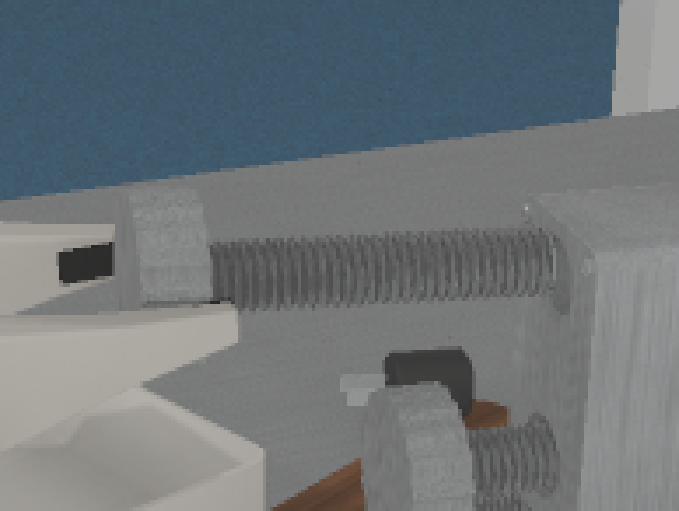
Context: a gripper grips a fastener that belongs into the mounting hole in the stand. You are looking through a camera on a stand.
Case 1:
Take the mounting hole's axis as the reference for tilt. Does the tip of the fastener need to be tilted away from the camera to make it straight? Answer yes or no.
yes

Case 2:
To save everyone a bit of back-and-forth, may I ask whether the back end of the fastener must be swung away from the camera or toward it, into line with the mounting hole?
Toward

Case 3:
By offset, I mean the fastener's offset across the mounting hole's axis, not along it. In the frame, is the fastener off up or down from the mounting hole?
up

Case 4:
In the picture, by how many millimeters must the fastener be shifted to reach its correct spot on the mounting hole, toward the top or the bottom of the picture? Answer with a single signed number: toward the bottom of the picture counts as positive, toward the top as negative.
+5.2 mm

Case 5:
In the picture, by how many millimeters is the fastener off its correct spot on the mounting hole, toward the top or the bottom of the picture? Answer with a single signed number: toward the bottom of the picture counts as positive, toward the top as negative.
-5.2 mm

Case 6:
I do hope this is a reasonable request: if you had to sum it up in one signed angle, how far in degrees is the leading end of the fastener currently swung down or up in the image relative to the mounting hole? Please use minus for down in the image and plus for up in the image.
-2°

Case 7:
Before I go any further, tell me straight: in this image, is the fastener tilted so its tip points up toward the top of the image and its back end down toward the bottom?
No

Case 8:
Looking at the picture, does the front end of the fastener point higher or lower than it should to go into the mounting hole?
lower
